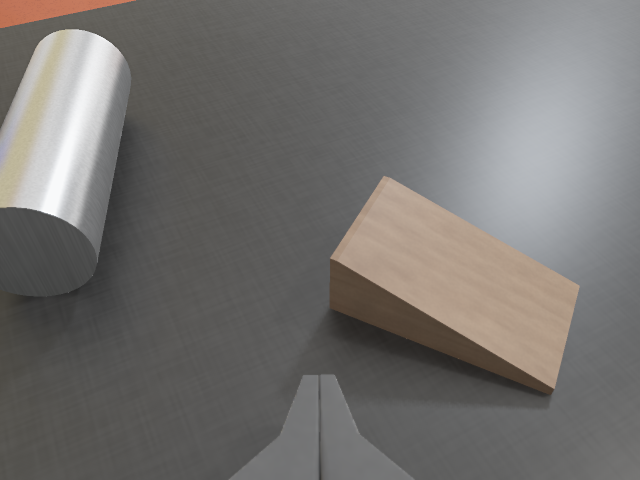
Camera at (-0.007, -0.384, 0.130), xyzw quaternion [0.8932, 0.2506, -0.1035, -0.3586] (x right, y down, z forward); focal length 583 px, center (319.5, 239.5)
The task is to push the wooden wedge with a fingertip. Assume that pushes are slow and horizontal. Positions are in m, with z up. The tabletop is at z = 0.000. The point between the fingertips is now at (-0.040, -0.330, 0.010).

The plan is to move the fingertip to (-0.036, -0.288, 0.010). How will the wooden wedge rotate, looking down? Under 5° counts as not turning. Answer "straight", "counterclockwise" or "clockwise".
straight

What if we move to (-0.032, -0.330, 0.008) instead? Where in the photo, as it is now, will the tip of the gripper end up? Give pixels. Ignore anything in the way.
(352, 430)
